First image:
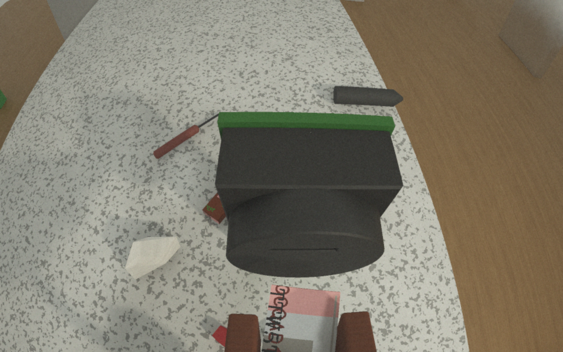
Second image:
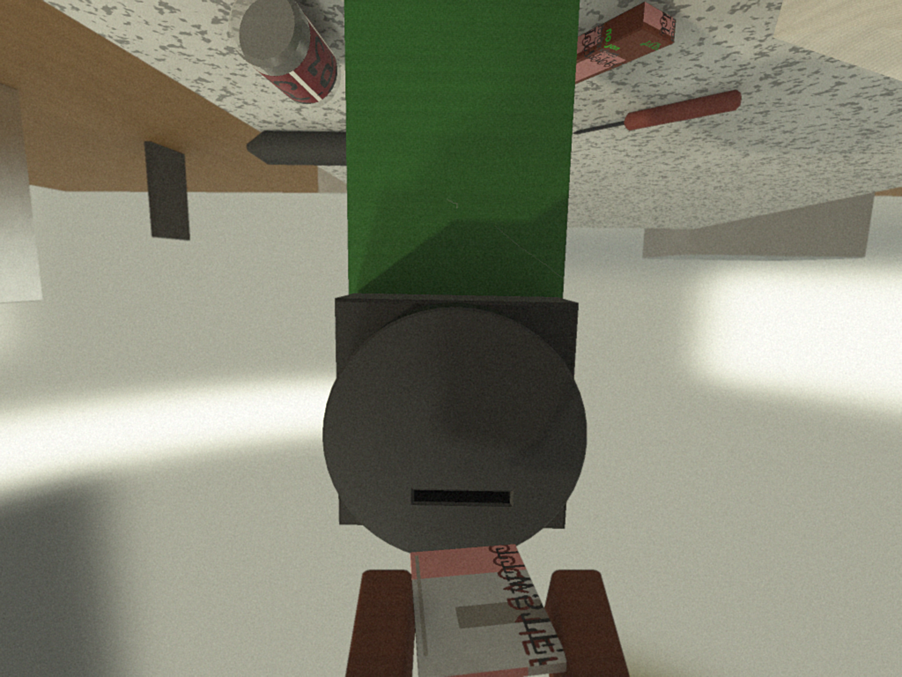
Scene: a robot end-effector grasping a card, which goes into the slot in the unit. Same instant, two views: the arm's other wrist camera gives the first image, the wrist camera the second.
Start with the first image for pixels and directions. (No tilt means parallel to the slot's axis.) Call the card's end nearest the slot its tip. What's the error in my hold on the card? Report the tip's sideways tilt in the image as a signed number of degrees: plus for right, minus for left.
8°

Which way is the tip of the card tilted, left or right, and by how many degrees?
Right, 8 degrees

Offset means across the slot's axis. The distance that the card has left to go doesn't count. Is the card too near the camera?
Yes

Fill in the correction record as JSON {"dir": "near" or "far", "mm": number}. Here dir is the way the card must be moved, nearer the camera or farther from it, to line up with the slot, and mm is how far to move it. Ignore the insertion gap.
{"dir": "far", "mm": 4.7}

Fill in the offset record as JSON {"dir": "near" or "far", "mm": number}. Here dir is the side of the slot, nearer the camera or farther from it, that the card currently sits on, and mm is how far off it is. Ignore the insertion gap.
{"dir": "near", "mm": 4.7}
